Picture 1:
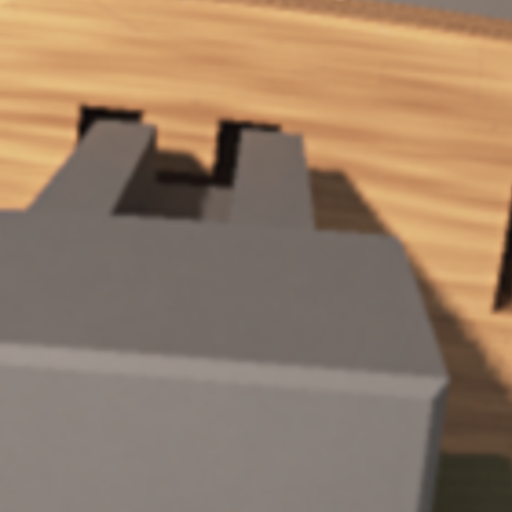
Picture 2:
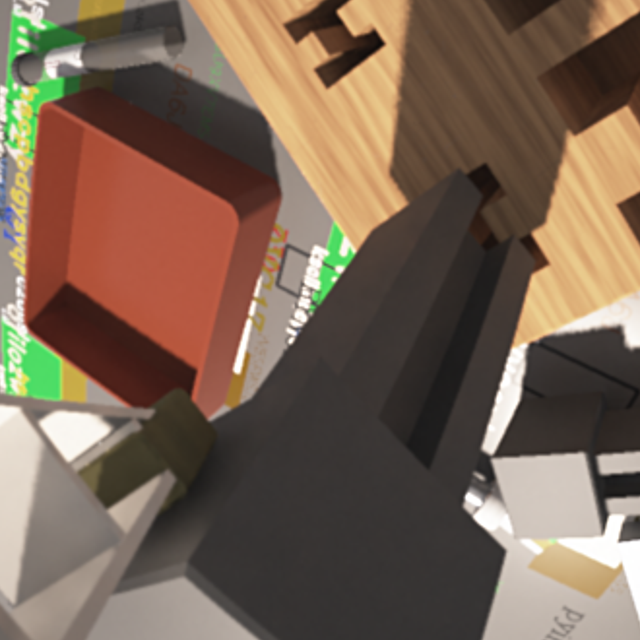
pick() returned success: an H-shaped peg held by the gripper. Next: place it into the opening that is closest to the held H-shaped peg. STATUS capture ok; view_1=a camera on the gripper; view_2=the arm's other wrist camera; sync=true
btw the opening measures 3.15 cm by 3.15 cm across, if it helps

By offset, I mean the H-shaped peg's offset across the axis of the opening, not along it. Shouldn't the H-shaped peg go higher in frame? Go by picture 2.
No
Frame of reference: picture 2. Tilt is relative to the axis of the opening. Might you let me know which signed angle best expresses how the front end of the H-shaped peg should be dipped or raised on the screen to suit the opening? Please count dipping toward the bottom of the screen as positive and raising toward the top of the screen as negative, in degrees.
+6°
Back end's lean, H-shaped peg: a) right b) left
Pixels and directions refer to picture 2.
a
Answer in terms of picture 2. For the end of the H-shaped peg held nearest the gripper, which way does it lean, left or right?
right
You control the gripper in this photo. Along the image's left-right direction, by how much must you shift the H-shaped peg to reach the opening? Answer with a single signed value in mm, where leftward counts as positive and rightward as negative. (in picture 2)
-2.1 mm
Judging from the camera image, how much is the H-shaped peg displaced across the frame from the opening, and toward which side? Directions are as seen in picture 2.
2.1 mm toward the left
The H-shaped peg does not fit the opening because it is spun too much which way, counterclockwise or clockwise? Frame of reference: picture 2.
counterclockwise
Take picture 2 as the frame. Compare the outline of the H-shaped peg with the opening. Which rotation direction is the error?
Counterclockwise
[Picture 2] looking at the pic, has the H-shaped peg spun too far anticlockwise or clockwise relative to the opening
anticlockwise
